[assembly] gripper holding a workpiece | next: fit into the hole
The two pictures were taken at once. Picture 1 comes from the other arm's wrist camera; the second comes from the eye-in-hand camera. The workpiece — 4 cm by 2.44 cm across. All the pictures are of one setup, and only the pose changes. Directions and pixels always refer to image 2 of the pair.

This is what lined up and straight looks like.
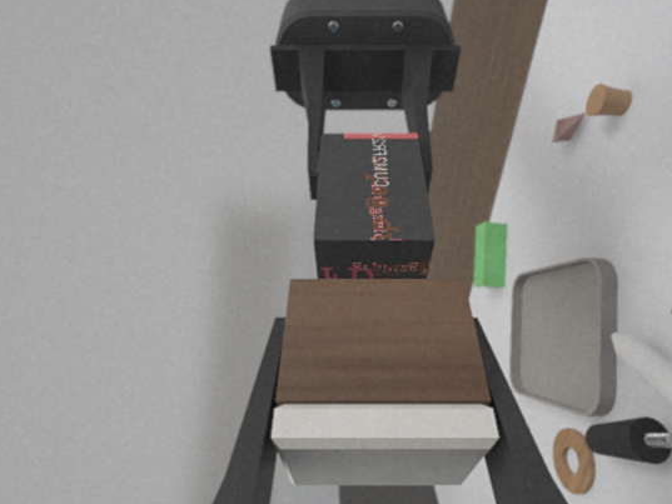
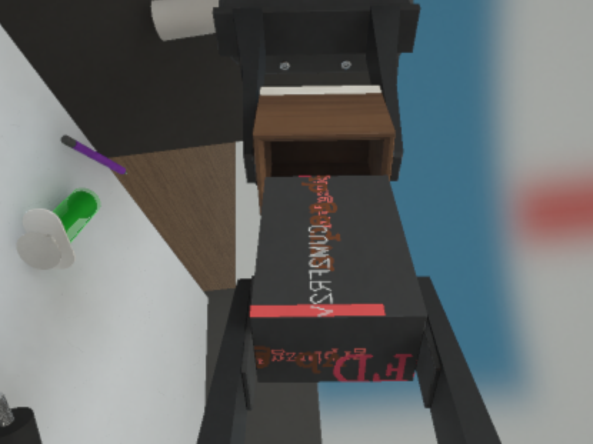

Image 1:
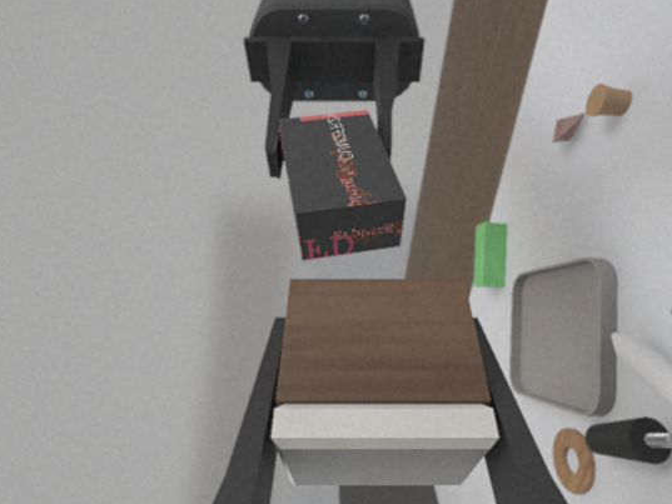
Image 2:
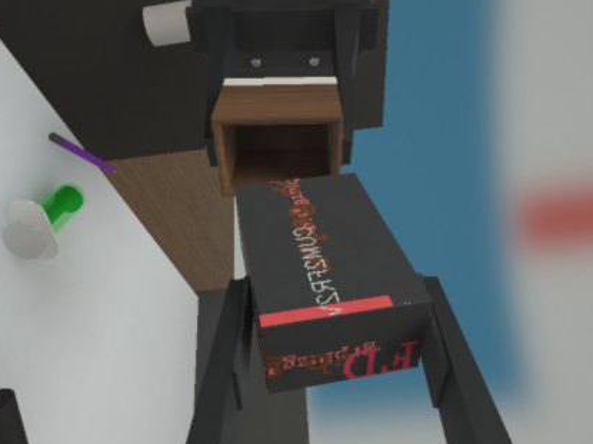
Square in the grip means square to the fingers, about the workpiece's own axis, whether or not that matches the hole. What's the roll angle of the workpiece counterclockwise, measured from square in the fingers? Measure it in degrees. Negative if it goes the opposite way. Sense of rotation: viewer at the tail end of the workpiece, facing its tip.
0
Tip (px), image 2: (296, 210)
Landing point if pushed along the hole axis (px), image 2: (296, 159)

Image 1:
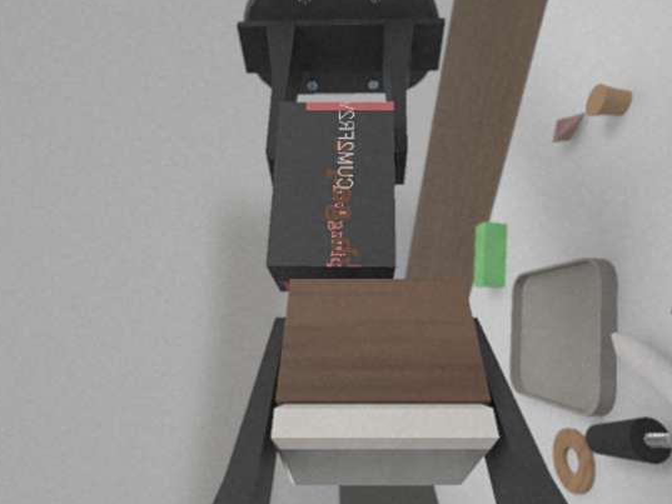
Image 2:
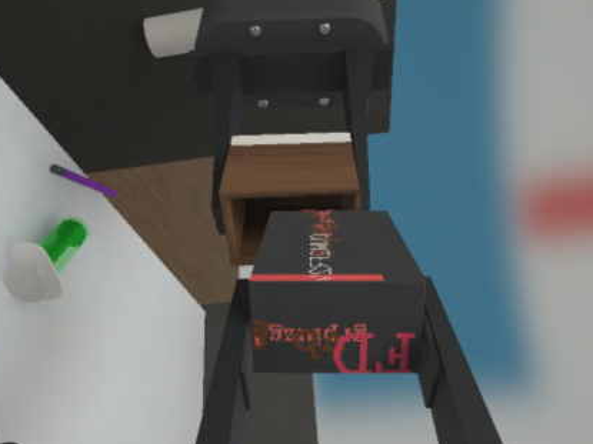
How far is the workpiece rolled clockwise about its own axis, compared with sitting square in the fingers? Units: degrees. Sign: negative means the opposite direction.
0
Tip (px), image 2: (328, 243)
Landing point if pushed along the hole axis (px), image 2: (327, 224)

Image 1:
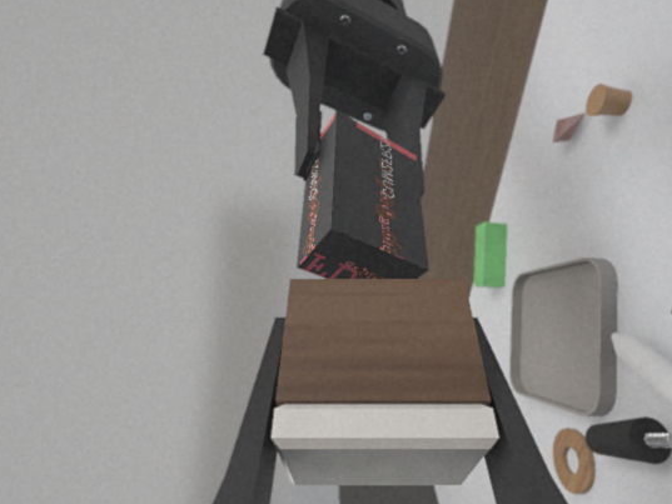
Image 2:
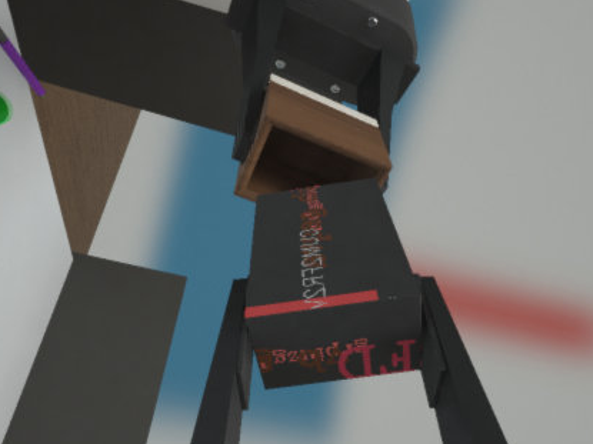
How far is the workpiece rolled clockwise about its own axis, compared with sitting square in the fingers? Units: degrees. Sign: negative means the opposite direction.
-8
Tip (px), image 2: (320, 217)
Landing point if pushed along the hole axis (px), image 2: (317, 189)

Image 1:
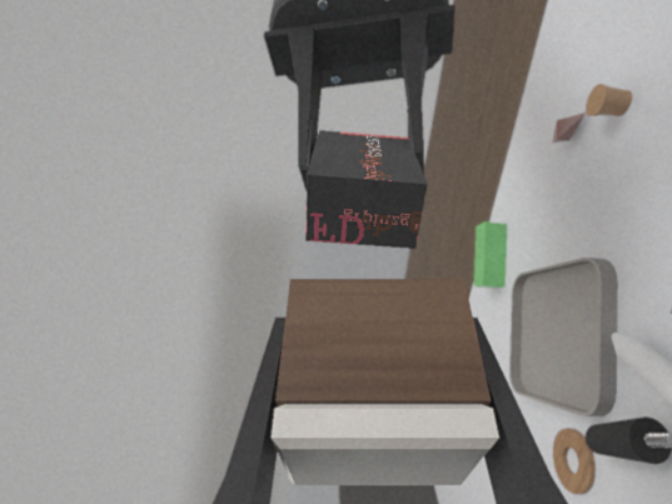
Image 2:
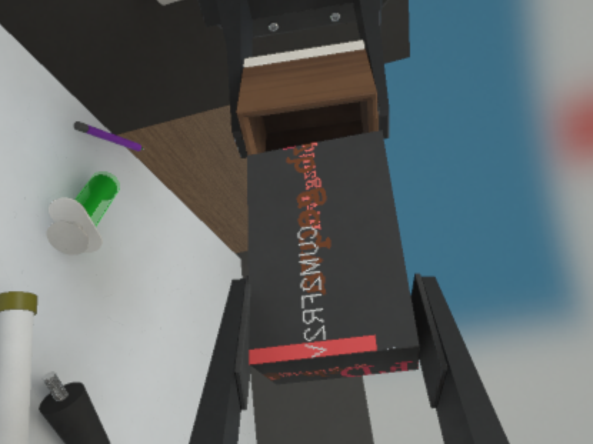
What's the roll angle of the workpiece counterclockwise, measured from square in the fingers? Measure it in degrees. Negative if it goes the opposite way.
11
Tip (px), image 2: (320, 167)
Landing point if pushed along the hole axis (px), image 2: (316, 114)
